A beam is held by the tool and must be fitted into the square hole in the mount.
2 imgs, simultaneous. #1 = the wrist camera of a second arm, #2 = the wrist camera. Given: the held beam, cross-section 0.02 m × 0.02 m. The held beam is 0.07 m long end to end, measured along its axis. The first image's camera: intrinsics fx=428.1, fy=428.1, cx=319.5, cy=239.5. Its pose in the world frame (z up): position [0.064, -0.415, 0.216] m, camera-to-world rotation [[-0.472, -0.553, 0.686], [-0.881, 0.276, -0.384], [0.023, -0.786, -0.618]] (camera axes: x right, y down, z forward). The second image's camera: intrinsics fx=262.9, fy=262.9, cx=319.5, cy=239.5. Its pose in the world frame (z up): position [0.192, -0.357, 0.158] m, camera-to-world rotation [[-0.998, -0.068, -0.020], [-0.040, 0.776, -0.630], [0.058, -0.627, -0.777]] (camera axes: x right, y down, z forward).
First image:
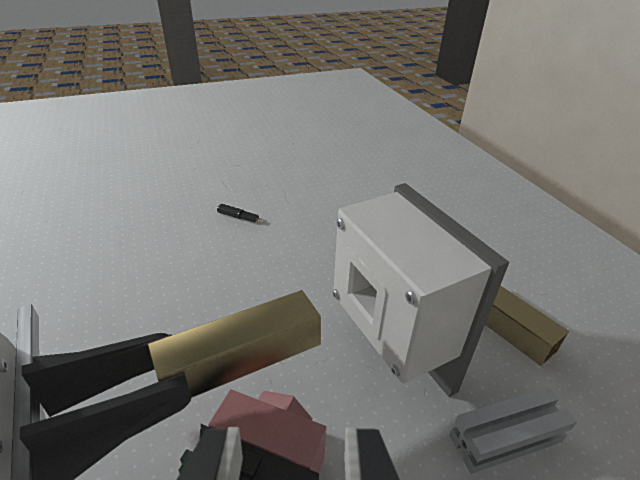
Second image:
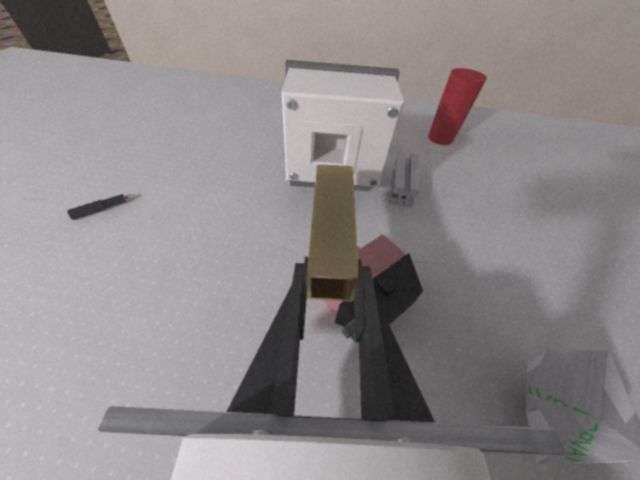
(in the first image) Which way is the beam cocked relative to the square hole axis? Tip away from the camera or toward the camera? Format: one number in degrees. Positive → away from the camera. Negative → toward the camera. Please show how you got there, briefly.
If it were straight, the beam would be seen about 72° from end-on
It's seen about 72° from end-on
Its back end leans 72 - 72 = 0°
So: 0

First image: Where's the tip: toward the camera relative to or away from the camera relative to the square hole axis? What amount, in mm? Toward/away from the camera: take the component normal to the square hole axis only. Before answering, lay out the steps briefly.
The first image: tip at (311, 317), square hole at (361, 292)
The second image: tip at (333, 179), square hole at (329, 150)
Let g be the gap along the axis, d the offset away from the first image's camera, and s the offset downward in the first image
s ≈ 2.2 mm
In the first image it looks 26.0 mm out along the axis: 0.9 g + 0.43 d = 26.0
In the second image it looks 3.0 mm across the axis (right is positive): -0.67 d + 0.75 s = 3.0
Solving: g = 29.9 mm, d = -2.0 mm
So: Toward, 2.0 mm

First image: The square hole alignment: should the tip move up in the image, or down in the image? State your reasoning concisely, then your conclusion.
Tip at (311, 317), square hole at (361, 292)
Gap along the axis ≈ 29.8 mm
Pushed straight in, it lands at (364, 296)
Its miss has a component of 4.5 px down in the image
Scale that way ≈ 2.03 px/mm
Offset = 4.5 / 2.03 = 2.2 mm
So: Up
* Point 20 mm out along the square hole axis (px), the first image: (326, 306)
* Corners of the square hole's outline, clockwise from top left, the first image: (351, 265), (374, 291), (370, 320), (349, 294)
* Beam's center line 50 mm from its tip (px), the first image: (206, 357)
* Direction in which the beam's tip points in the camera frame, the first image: [0.88, -0.27, 0.38]
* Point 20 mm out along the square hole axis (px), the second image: (329, 169)
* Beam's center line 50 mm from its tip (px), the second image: (332, 249)
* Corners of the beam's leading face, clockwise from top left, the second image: (316, 164), (353, 165), (349, 194), (316, 192)
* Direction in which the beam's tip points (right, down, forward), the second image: [0.05, -0.78, 0.63]
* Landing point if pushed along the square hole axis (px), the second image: (334, 150)
